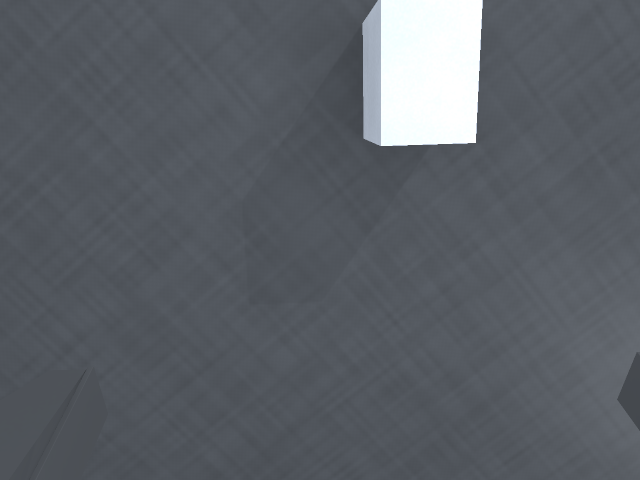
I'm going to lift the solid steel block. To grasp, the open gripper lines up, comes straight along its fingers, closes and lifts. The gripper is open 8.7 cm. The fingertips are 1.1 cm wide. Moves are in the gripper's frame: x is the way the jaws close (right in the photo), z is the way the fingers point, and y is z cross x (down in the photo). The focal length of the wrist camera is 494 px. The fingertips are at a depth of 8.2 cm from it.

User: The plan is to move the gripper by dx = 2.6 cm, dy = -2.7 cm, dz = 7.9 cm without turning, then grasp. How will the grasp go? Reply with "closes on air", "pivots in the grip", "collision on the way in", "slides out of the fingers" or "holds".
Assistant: holds
